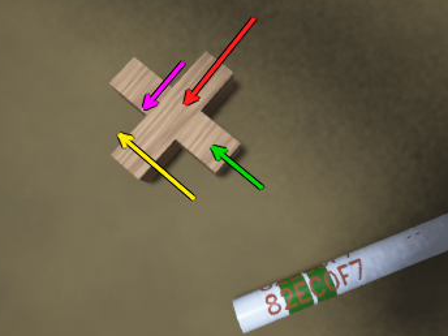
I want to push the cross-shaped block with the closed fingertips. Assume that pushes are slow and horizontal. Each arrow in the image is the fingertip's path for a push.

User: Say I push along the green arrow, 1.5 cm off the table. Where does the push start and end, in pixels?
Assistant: From (261, 187) to (213, 148)

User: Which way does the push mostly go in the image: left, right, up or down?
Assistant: left

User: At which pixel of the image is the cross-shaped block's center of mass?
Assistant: (176, 118)

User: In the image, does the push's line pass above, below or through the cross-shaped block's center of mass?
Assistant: Through it

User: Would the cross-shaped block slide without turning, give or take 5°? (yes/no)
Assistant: yes
